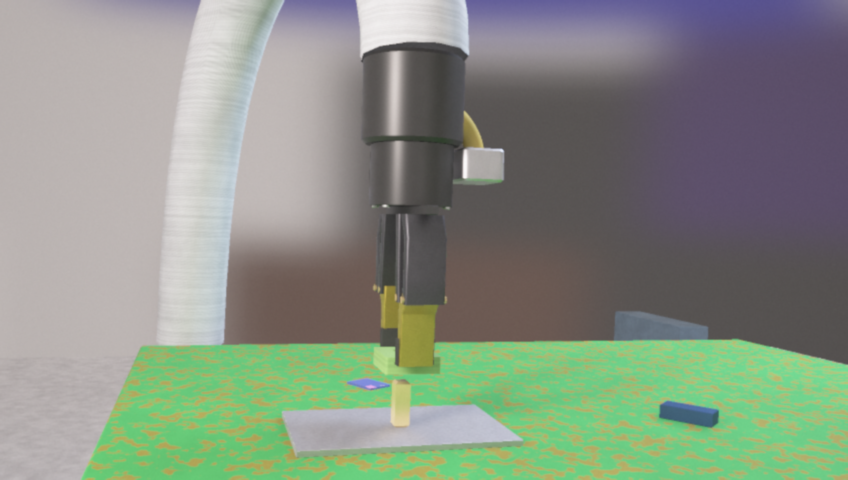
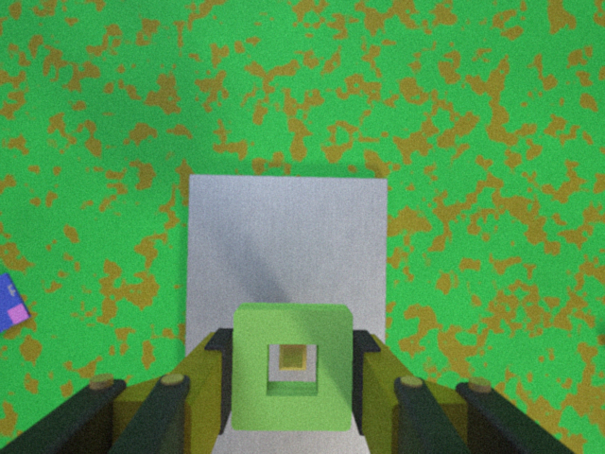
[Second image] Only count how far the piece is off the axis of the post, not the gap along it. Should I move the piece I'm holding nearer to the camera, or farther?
I should move it farther.
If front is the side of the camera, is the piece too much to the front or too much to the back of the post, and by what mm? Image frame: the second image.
Too much to the front, 3.0 mm.
